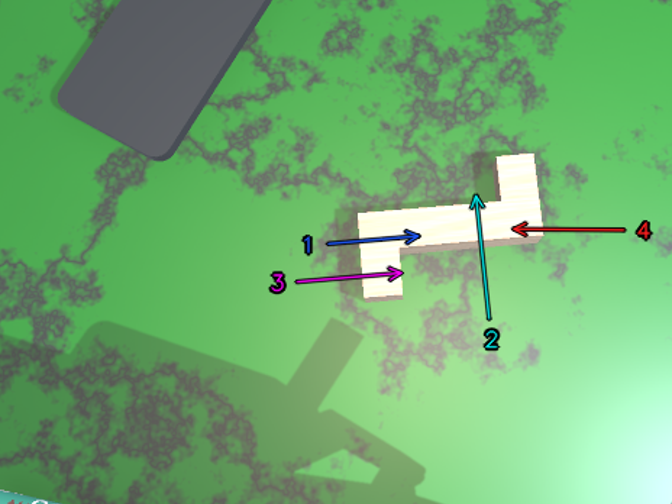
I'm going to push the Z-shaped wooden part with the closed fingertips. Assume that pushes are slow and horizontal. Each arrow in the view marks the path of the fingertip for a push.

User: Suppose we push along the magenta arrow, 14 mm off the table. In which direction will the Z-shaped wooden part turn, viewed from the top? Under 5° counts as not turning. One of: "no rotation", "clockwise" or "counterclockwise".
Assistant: counterclockwise
